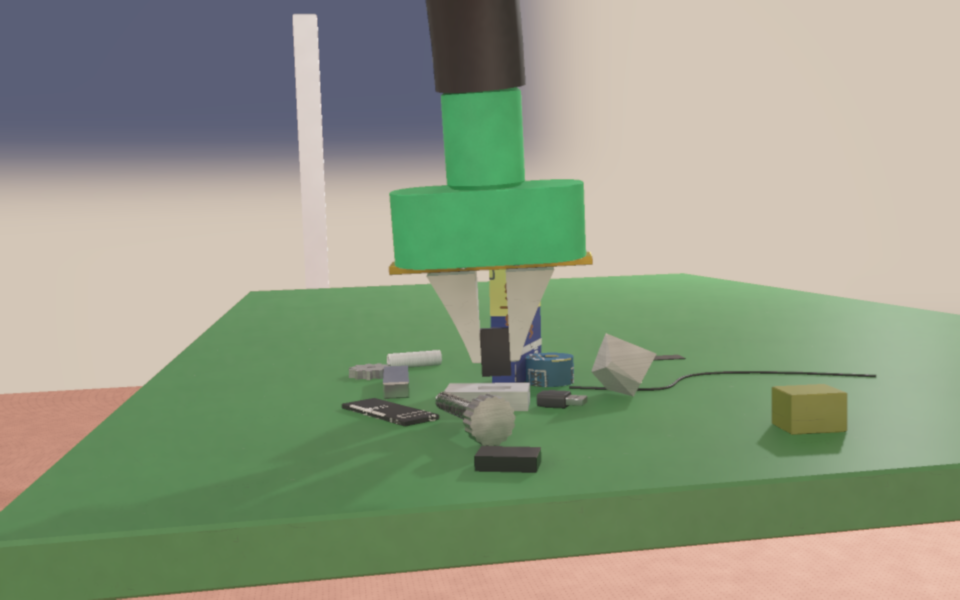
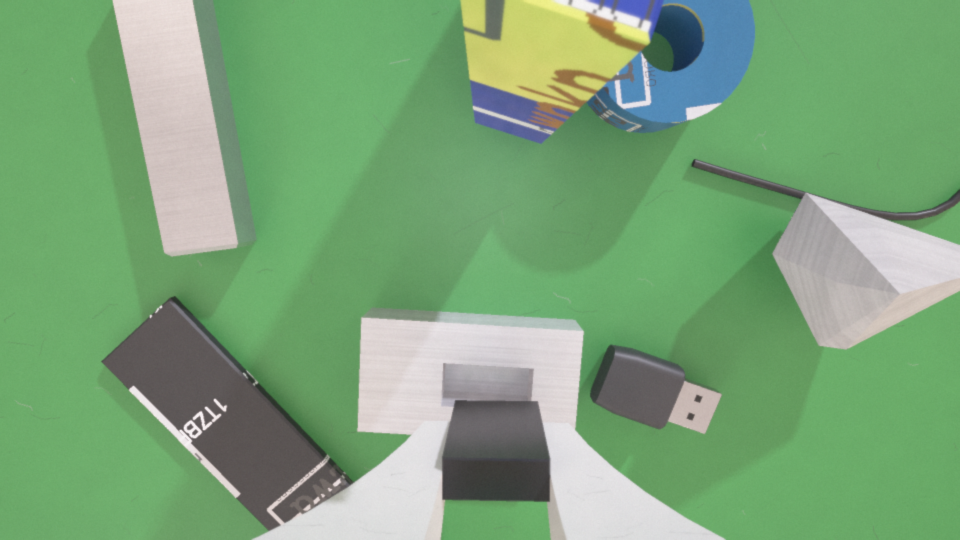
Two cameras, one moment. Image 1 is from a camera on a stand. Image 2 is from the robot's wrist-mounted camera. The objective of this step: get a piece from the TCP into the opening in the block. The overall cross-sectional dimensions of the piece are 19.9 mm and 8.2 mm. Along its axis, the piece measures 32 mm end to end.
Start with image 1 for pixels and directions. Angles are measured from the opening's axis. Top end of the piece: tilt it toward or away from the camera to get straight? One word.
toward
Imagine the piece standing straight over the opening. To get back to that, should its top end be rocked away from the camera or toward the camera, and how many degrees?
Toward the camera, 2 degrees.
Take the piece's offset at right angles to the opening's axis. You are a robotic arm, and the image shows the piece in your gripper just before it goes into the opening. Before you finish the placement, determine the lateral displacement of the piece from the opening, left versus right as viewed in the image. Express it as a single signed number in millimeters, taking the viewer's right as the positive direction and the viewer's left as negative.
+2.1 mm
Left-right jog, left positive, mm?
2.1 mm
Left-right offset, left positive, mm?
-2.1 mm
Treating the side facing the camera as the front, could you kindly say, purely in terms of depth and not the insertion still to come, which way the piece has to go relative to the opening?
Toward the back
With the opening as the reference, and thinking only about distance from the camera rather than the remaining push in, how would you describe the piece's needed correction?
Further from the camera
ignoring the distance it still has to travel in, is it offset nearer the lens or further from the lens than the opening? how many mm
nearer the lens, 4.2 mm
